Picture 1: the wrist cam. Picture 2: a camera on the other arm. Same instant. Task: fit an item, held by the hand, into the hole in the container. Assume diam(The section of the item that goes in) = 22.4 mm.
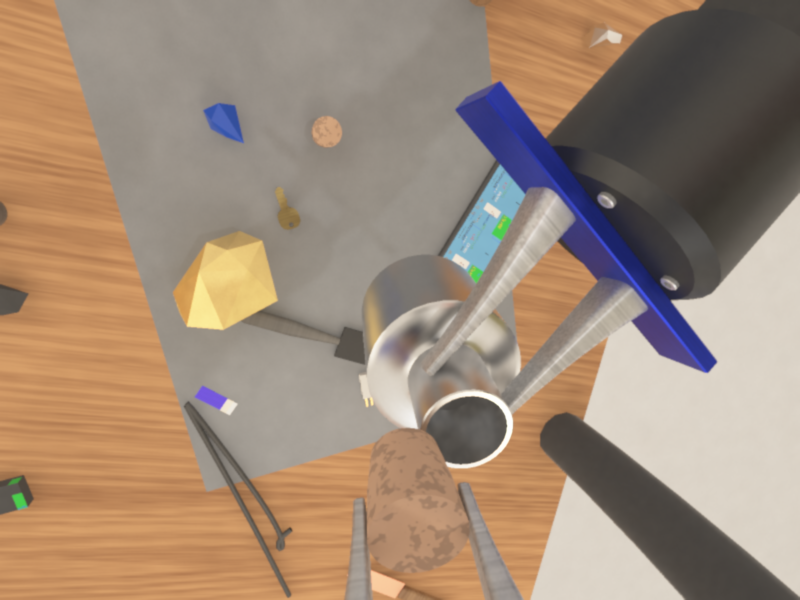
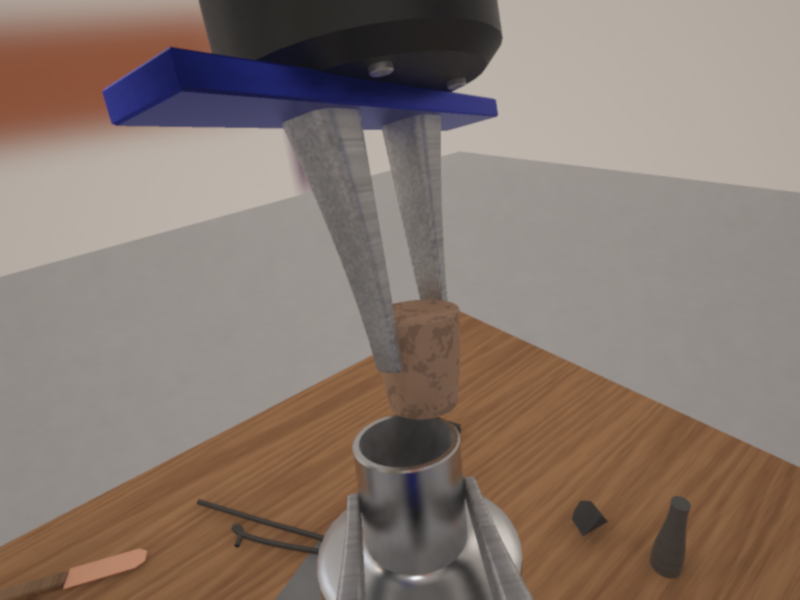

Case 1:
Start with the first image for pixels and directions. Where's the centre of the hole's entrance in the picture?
(467, 431)

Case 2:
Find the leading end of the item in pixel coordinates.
(404, 456)

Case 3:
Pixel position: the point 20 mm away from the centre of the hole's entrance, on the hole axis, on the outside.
(487, 484)

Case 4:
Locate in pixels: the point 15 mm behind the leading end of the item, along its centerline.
(411, 496)

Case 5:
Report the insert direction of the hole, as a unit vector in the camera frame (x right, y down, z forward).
[-0.10, -0.37, 0.93]

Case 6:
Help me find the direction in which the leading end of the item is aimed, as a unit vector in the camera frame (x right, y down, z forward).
[-0.10, -0.37, 0.93]

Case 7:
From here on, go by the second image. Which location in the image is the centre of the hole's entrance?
(405, 438)

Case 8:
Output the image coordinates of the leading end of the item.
(423, 402)

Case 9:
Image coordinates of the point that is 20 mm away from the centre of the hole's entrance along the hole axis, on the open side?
(397, 363)

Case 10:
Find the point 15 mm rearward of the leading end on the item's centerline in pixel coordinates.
(418, 352)

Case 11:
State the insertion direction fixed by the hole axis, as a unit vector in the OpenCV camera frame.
[0.11, 0.96, 0.25]

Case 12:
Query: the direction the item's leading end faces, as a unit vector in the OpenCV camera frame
[0.11, 0.96, 0.25]

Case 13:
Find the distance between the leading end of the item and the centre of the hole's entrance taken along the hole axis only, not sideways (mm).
0.1

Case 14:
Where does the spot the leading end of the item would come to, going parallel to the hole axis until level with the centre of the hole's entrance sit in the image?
(423, 402)

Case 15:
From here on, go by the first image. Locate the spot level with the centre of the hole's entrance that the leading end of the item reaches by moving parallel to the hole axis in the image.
(404, 455)

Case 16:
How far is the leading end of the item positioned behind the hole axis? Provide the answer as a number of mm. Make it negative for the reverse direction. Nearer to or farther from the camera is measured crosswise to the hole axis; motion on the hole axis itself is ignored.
2.5

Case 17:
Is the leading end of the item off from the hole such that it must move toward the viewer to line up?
yes
